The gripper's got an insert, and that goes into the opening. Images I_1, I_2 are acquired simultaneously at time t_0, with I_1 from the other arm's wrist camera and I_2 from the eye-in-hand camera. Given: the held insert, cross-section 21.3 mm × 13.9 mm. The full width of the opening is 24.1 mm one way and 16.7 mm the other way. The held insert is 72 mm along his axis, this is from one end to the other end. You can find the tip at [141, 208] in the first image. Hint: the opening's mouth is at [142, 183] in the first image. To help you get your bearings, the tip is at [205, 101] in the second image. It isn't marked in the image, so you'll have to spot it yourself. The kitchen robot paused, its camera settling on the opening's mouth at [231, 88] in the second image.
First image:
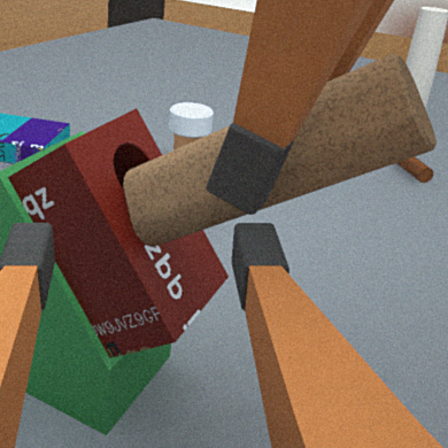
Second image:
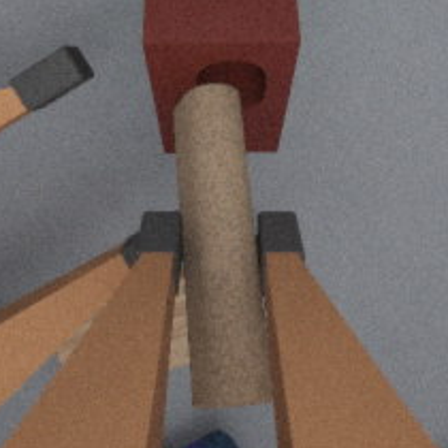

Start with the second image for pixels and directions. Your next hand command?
Swing the insert's tail end 4.2 degrees to the left and 2.4 degrees toward the viewer, pivoting on its tip. Turn it 24.1 degrees anticlockwise, as seen from its tail end. Move the insert 7 mm to the right and 5 mm toward the viewer. Then guide it straight in.
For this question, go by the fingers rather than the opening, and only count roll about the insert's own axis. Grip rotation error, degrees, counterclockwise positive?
-24.2°
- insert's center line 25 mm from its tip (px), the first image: [221, 176]
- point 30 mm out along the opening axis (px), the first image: [231, 142]
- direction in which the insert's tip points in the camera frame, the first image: [-0.77, 0.34, 0.53]
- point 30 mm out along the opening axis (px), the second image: [234, 203]
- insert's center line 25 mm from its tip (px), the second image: [213, 194]
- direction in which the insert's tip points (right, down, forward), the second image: [-0.09, -0.92, 0.38]
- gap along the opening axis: 1 mm
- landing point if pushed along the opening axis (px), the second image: [205, 99]
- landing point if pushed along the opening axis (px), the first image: [139, 209]
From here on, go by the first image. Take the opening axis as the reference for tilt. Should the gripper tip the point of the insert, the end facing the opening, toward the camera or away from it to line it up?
Away from it
